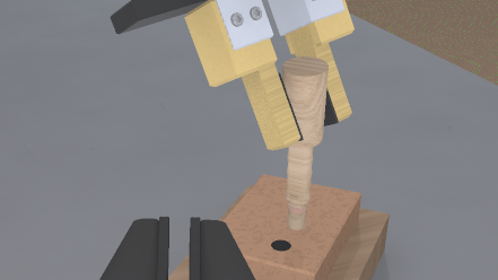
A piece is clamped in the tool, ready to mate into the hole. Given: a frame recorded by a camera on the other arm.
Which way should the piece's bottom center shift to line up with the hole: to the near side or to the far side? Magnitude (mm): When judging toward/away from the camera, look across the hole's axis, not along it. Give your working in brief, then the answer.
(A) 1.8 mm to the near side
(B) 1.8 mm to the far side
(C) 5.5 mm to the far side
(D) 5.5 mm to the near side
Bottom at (296, 224), hole at (281, 245)
Gap along the axis ≈ 6.3 mm
Pushed straight in, it lands at (295, 238)
Its miss has a component of 7.8 px to the far side
Scale that way ≈ 1.41 px/mm
Offset = 7.8 / 1.41 = 5.5 mm
=> D
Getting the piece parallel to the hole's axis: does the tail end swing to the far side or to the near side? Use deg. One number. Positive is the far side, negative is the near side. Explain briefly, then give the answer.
Bottom at (296, 224)
50 mm back along its center line: (302, 111)
If it were straight, that would be at (303, 103)
The difference has a component of 6.5 px to the near side
At about 1.08 px/mm, that's 6.5 / 1.08 = 6.0 mm
Its tail end leans asin(6.0 / 50) = 7° that way, so its bottom points to the far side
=> 7
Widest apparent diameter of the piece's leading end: 18 px
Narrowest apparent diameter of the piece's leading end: 11 px
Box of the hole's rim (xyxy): [271, 240, 291, 251]
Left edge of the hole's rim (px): (271, 244)
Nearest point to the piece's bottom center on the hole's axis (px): (281, 231)
